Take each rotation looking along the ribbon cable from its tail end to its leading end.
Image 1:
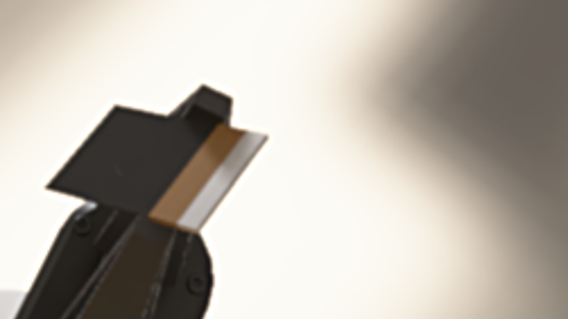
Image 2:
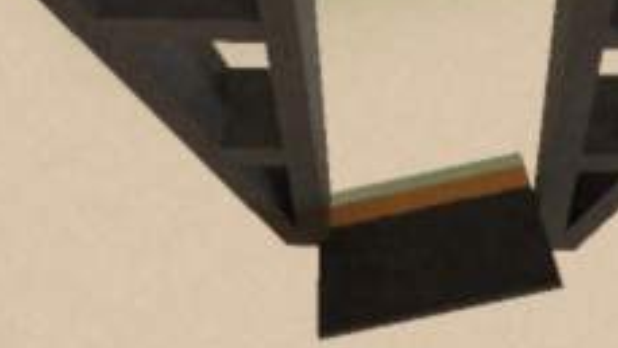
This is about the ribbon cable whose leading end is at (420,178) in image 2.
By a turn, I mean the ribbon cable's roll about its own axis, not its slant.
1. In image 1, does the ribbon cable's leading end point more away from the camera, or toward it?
Toward
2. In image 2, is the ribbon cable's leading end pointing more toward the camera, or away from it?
Away
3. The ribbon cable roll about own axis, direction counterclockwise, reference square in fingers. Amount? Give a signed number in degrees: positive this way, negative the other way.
+12.7
